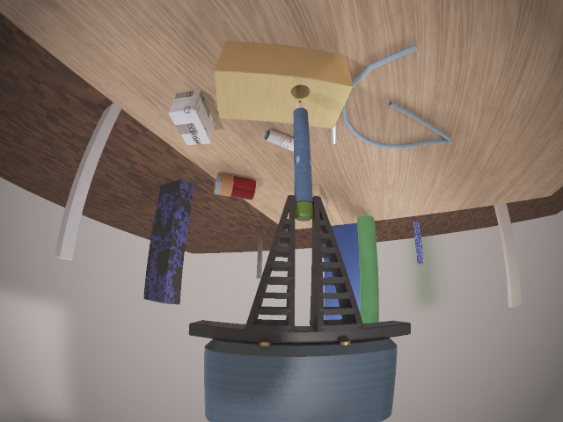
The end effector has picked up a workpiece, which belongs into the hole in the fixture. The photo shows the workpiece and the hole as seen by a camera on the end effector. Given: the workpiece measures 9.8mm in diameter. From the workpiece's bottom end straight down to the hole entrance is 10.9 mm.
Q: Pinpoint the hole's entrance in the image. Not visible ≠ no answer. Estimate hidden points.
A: [300, 92]
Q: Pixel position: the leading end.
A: [299, 101]
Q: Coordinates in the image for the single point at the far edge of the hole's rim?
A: [300, 99]
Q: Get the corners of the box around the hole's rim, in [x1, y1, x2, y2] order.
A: [291, 85, 310, 99]
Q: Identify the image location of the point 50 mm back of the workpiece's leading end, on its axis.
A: [302, 160]
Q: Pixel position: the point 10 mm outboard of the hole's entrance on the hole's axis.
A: [301, 101]
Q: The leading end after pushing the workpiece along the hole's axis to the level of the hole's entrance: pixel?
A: [299, 91]
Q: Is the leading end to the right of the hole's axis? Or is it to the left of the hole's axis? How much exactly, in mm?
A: left, 0.7 mm
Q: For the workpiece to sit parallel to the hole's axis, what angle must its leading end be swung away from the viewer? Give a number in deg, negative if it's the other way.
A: 0
